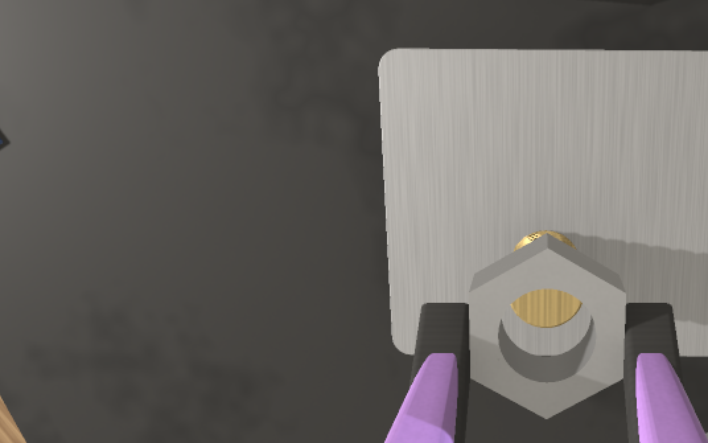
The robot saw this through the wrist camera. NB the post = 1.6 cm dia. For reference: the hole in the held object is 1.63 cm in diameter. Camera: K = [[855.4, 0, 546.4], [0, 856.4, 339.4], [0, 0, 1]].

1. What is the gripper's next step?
It's lined up and straight, so slide it straight on.
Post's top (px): (546, 291)
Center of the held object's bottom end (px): (546, 313)
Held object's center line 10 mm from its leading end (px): (546, 330)
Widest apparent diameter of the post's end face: 73 px
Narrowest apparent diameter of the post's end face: 70 px
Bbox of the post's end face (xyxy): [509, 256, 582, 326]
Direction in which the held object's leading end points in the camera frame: [-0.01, -0.31, 0.95]
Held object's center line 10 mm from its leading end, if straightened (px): (546, 330)
